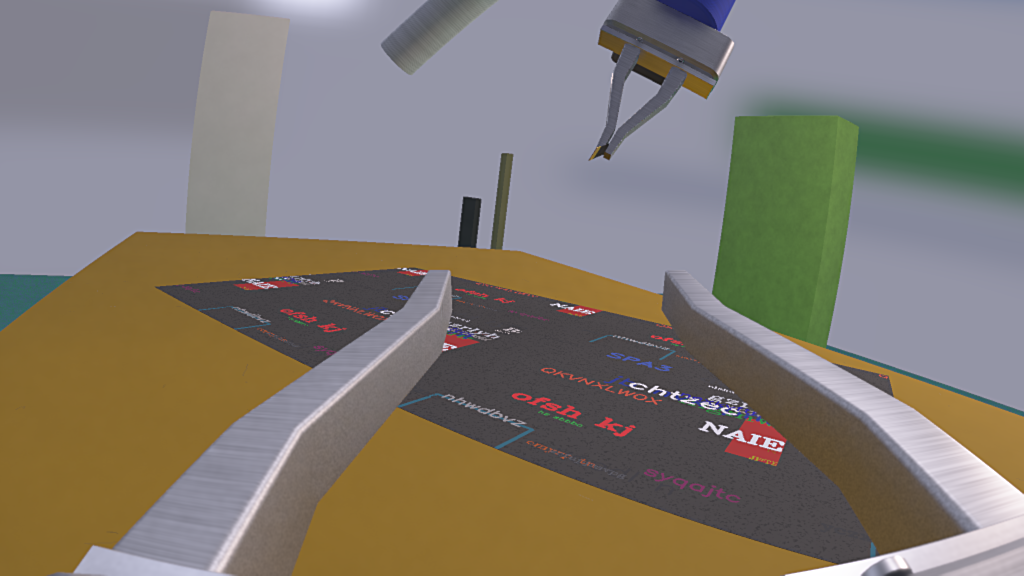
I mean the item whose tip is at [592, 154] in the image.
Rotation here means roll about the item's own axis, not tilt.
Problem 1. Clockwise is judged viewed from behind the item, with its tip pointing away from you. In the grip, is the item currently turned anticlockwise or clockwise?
anticlockwise
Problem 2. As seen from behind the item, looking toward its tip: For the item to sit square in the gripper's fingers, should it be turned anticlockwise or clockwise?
clockwise
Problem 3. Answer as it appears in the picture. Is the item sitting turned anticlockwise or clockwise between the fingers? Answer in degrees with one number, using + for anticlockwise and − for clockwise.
-6
